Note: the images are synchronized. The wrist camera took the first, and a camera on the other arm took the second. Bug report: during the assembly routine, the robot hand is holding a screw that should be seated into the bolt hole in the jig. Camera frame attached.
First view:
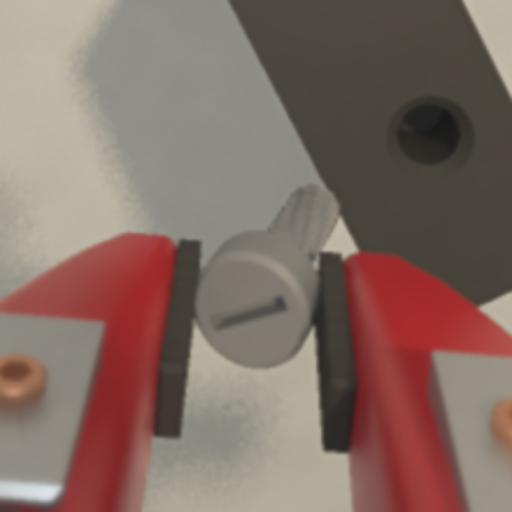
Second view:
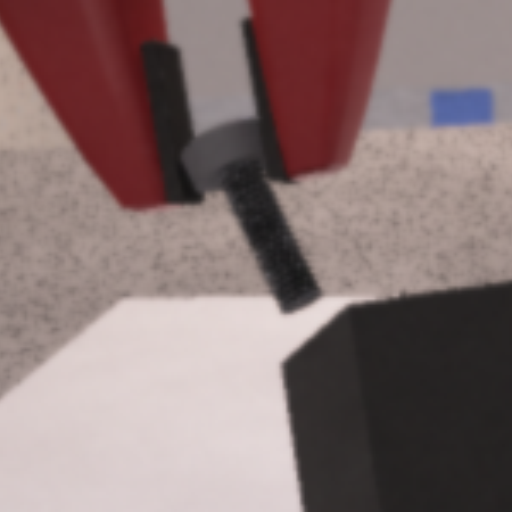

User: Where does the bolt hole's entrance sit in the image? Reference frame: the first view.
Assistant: [430, 138]

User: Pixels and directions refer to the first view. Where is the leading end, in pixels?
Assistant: [314, 208]

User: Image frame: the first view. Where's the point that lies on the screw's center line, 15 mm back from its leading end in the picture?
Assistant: [276, 268]

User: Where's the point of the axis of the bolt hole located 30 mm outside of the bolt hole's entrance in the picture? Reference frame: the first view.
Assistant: [479, 254]

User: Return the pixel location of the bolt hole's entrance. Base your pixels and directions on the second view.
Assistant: [424, 312]

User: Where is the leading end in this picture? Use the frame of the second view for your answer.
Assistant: [303, 304]

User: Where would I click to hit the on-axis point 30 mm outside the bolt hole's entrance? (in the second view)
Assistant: [387, 86]

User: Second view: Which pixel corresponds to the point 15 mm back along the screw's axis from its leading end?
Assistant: [252, 199]

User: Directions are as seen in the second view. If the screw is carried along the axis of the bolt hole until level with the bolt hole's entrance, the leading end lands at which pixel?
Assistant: [306, 329]

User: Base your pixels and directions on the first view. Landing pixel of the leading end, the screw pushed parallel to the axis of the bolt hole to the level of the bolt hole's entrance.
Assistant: [313, 197]

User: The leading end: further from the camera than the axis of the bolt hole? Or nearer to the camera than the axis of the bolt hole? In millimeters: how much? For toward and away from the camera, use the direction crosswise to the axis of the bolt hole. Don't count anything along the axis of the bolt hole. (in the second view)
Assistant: 3.1 mm nearer

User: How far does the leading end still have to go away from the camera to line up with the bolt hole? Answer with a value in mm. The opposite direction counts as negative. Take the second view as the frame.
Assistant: 3.1

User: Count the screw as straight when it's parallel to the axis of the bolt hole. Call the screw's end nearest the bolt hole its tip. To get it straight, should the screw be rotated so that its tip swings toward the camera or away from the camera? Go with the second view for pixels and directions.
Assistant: Away from the camera

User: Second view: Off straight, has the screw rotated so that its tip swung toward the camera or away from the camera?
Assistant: Toward the camera

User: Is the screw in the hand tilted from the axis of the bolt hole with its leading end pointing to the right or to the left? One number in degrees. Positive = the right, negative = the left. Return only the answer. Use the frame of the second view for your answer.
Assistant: 17

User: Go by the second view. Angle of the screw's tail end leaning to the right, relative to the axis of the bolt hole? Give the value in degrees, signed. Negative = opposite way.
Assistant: -17

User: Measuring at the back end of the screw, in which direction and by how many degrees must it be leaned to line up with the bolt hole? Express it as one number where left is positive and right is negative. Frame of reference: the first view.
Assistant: -17°

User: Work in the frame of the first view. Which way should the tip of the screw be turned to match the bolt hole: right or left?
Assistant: Left
